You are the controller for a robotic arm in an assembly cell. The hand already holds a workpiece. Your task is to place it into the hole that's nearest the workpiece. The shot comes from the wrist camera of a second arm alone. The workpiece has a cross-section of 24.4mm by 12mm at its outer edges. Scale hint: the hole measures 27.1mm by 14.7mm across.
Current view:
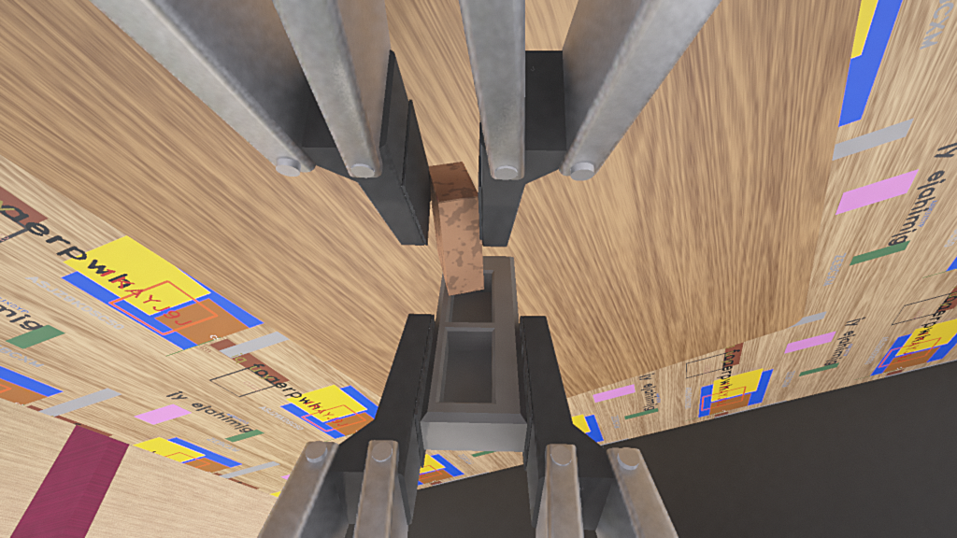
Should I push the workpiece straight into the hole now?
No. Swing the workpiece's tail end 2° right, pivoting on its leading end. Turn it 14° clockwise, as seen from its tail end. Move the workpiece 4.1 mm right and 4.7 mm towards the camera. Then guide it straight in.
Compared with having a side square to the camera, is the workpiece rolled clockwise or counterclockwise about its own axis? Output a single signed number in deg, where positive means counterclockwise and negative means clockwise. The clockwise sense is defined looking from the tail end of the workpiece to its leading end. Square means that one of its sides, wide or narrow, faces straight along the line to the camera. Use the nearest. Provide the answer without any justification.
8
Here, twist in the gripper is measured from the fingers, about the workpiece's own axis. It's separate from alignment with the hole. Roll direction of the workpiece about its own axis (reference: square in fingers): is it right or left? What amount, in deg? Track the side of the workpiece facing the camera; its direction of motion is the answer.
Right, 15°
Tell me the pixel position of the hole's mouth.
(471,294)
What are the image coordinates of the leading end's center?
(459,270)
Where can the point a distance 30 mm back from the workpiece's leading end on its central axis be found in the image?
(453,197)
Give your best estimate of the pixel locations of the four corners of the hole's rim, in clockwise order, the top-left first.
(453,271), (491,271), (492,320), (448,320)
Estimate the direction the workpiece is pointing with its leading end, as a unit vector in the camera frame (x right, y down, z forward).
[0.04, 0.77, 0.63]
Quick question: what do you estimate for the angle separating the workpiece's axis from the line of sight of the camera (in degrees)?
51°
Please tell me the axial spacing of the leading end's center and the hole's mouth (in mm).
7.1 mm
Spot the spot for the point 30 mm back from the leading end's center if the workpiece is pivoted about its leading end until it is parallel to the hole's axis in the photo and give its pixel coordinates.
(457,195)
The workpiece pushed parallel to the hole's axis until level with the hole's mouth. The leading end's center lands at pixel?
(460,286)
